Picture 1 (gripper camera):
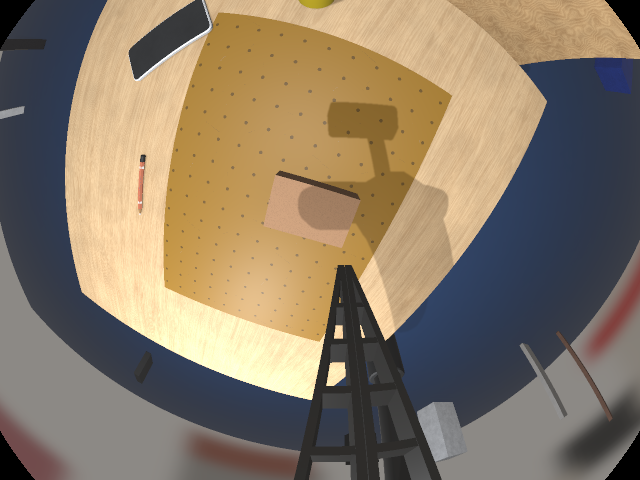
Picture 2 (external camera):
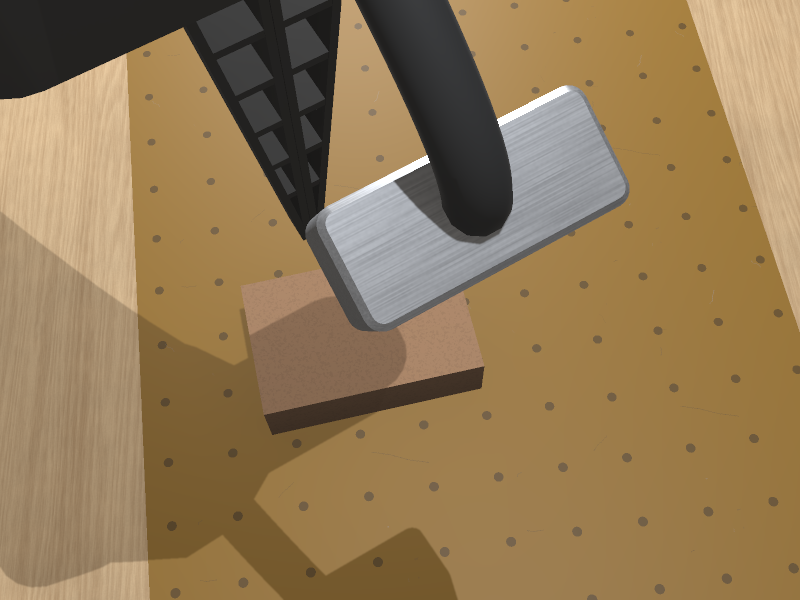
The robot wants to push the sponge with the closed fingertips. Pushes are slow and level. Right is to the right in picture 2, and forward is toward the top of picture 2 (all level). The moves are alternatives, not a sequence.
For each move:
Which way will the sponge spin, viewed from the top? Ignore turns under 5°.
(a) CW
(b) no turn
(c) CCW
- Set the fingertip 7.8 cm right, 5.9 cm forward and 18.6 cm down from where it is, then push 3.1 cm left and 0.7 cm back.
b
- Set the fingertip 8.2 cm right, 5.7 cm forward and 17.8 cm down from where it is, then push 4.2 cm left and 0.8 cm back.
b
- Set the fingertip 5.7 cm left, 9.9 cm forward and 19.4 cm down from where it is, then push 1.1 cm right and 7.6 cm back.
c
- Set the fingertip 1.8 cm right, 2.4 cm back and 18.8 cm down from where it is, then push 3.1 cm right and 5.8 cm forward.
c
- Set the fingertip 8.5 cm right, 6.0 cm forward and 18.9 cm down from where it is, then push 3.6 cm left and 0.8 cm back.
b
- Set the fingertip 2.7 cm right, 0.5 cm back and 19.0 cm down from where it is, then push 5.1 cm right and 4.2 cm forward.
c
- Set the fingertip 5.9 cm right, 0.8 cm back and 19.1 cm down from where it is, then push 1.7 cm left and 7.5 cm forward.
c
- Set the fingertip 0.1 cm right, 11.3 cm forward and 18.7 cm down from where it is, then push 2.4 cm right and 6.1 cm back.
a
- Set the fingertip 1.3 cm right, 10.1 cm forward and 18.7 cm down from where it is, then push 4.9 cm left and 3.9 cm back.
c
